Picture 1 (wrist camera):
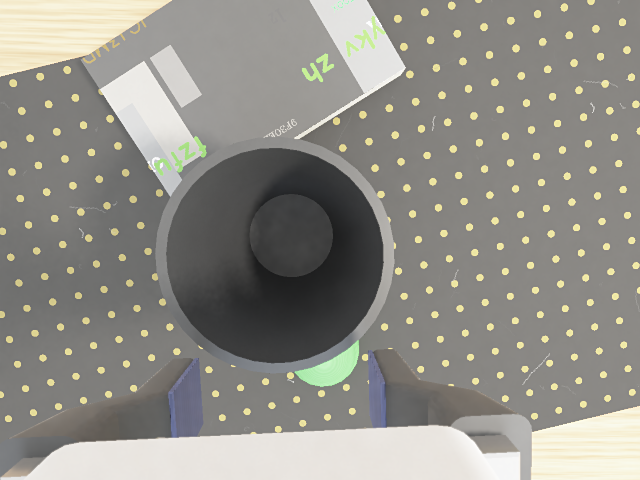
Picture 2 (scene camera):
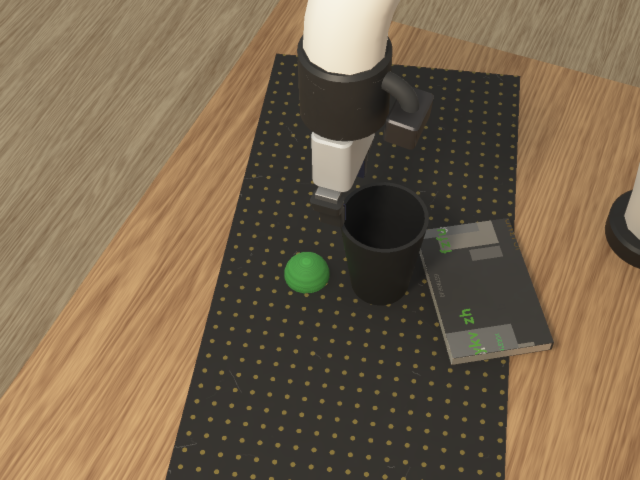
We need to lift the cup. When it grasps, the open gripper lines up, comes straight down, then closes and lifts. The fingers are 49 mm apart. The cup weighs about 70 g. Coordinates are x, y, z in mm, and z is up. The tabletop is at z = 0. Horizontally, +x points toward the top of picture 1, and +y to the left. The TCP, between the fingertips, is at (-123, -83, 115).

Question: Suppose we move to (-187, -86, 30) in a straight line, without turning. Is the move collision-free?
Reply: Yes.
